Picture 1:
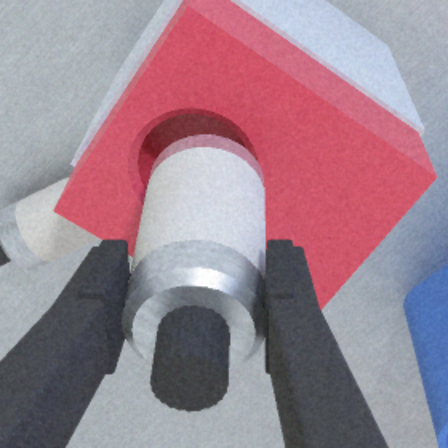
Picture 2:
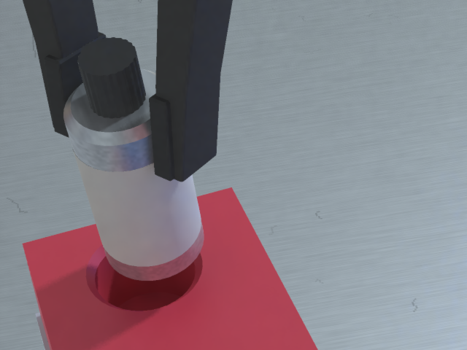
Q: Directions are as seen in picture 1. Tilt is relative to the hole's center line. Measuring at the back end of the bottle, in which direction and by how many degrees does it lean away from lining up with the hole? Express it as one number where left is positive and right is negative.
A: -2°
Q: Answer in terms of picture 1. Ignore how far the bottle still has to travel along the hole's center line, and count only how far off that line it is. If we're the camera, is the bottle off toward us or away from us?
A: toward us
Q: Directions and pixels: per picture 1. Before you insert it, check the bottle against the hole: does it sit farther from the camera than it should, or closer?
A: Closer
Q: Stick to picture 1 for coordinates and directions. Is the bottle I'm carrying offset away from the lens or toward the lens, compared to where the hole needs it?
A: It's offset toward the lens.
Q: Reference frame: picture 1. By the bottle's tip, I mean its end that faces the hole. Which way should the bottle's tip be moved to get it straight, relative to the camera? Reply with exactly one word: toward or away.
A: away
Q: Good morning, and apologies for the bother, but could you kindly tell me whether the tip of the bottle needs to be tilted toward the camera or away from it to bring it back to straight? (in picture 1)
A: Away
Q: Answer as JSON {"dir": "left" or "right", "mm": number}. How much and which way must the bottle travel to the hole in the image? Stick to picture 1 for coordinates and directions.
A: {"dir": "left", "mm": 3.5}
